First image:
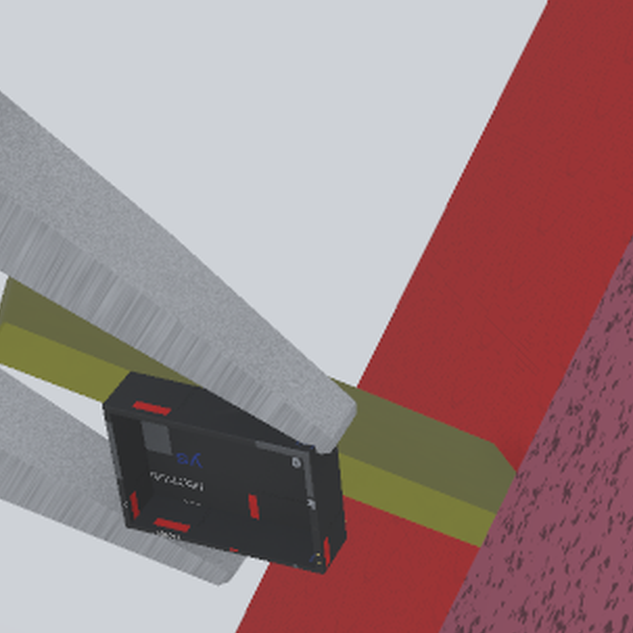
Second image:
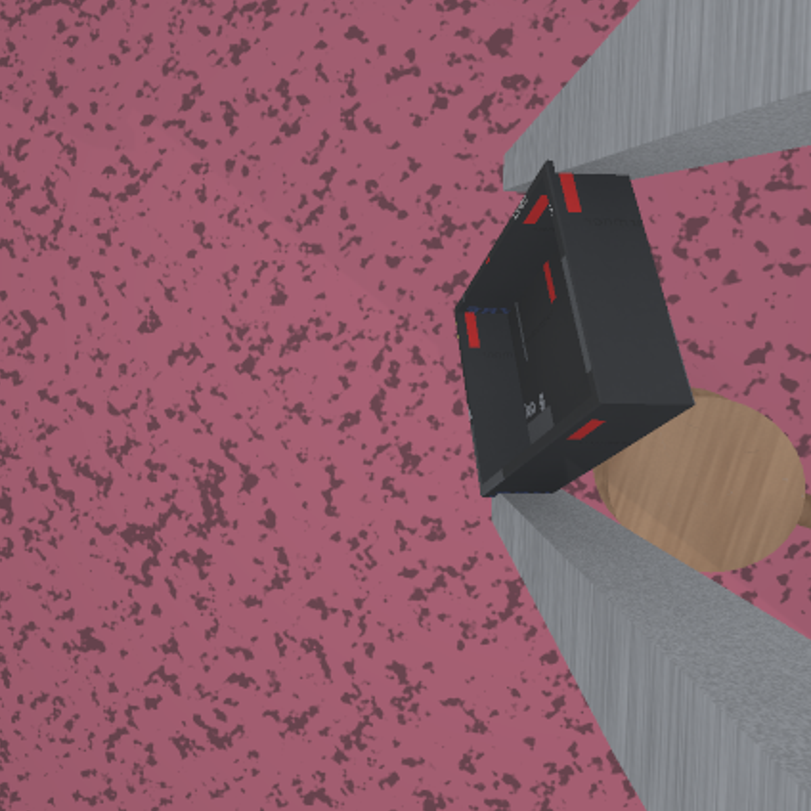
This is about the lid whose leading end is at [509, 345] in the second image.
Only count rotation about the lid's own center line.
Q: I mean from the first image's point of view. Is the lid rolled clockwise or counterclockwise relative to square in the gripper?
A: counterclockwise
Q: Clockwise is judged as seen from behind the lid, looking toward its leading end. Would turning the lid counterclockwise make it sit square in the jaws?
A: yes
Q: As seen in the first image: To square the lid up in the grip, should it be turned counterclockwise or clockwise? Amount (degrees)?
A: clockwise, 30°
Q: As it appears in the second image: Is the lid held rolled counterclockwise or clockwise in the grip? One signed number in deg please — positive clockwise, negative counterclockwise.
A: -30
